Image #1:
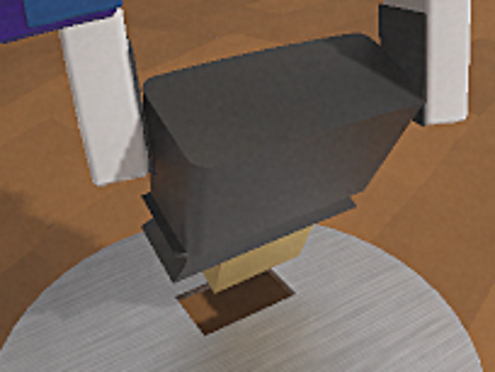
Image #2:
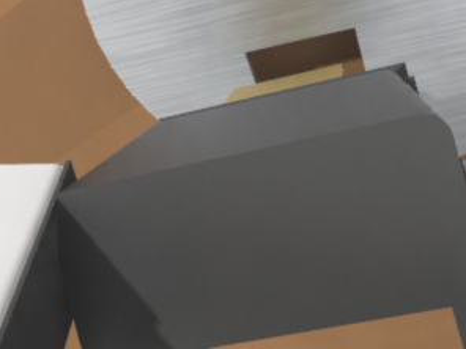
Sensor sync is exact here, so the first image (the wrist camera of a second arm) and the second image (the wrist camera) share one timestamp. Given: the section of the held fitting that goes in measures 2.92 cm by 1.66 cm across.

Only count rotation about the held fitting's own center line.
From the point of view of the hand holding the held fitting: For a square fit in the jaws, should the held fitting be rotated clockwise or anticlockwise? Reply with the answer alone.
clockwise

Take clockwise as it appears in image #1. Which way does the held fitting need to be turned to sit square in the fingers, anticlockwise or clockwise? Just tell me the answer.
clockwise

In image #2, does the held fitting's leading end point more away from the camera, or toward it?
away
